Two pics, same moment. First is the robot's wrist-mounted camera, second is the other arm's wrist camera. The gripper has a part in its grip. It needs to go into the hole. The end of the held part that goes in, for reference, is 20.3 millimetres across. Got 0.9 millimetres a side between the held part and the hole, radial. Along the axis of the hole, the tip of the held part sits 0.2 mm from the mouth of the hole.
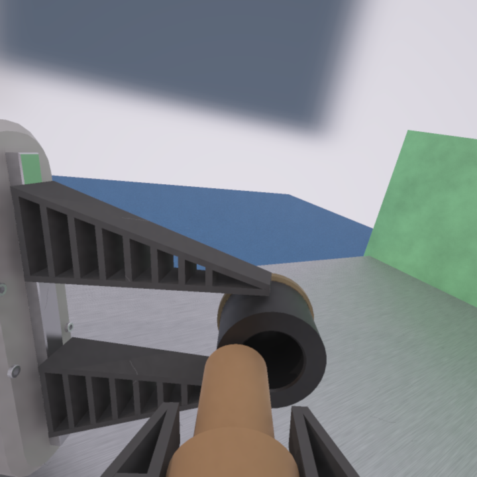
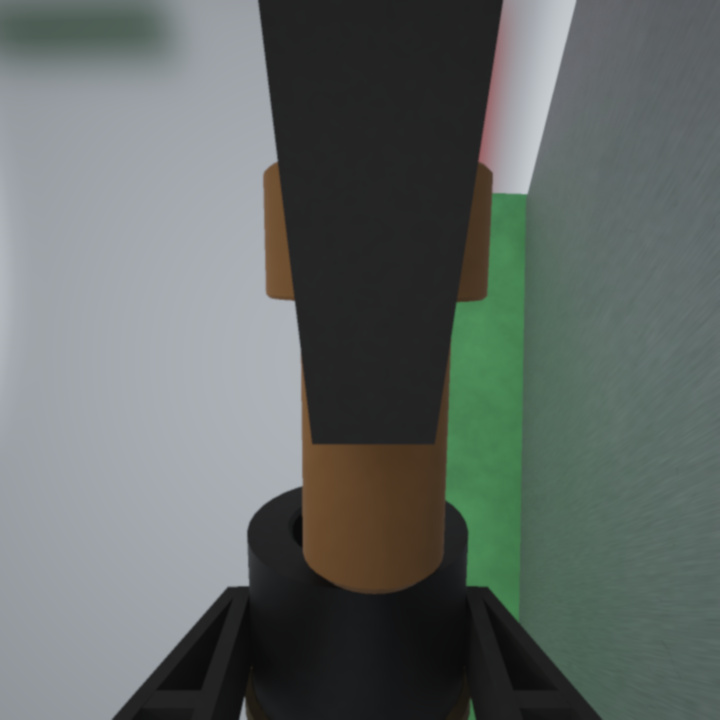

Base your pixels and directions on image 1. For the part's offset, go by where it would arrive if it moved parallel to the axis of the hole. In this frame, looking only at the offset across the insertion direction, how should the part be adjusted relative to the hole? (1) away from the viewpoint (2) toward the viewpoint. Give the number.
2
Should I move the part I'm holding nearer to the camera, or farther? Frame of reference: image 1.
I should move it nearer.
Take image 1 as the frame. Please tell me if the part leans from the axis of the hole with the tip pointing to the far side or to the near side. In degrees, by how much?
0 deg
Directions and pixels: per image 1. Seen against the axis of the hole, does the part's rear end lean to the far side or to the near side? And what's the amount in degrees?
0 deg
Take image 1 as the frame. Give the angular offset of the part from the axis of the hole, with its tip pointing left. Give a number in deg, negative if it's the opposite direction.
0
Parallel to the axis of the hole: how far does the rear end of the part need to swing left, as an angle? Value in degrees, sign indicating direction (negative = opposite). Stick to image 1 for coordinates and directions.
0
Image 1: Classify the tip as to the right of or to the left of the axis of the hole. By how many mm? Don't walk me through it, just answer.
12 mm left
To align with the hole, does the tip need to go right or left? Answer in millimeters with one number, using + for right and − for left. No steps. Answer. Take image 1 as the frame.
12
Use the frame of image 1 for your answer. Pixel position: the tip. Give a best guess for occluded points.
(235, 367)
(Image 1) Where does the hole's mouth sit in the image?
(270, 362)
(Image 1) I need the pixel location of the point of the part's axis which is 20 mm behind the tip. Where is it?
(234, 414)
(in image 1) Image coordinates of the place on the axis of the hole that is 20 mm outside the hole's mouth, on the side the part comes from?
(276, 407)
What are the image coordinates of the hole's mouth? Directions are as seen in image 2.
(357, 522)
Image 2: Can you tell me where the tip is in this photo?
(372, 559)
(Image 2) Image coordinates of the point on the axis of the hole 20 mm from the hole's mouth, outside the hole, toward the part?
(357, 407)
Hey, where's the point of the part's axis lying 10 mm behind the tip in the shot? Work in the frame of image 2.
(373, 494)
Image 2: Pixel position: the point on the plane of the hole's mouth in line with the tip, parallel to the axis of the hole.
(372, 560)
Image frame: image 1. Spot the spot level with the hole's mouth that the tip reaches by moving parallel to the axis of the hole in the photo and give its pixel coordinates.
(235, 367)
